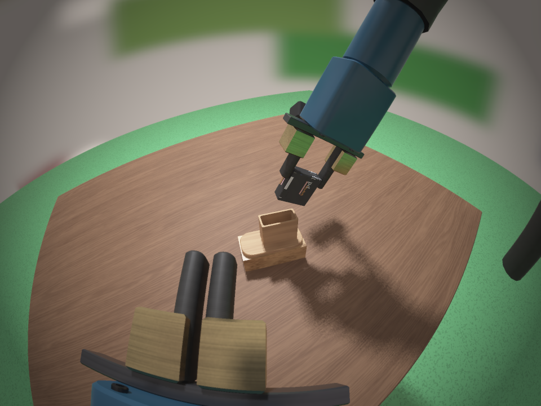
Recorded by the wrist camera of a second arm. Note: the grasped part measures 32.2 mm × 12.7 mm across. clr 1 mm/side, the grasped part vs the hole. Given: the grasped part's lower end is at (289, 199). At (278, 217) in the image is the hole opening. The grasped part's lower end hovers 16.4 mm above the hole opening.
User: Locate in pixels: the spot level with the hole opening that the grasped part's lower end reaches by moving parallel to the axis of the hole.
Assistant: (289, 212)

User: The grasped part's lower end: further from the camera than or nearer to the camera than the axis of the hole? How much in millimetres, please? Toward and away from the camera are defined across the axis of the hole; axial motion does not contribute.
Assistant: 8.3 mm further

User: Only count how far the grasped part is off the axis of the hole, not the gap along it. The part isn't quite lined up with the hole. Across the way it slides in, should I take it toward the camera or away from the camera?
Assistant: toward

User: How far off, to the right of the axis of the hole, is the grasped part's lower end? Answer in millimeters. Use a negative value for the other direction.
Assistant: 11.3

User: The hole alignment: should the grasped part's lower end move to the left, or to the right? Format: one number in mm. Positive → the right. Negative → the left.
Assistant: -11.3

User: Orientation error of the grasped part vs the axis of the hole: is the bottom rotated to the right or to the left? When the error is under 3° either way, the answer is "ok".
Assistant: Left

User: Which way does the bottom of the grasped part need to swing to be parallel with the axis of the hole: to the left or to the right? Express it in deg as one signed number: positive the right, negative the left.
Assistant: 27

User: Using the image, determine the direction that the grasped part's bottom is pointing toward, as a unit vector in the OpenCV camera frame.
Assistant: [-0.43, 0.74, 0.51]

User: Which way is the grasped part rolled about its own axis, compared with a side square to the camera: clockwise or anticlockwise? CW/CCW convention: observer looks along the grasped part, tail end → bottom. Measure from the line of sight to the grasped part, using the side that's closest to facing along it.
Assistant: Anticlockwise

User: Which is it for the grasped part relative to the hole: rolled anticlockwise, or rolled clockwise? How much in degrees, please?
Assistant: 1° clockwise

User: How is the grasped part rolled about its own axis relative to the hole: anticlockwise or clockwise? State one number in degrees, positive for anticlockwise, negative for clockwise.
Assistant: -1

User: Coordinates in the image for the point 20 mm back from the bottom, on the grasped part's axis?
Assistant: (299, 183)

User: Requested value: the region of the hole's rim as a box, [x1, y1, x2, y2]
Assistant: [259, 209, 296, 225]
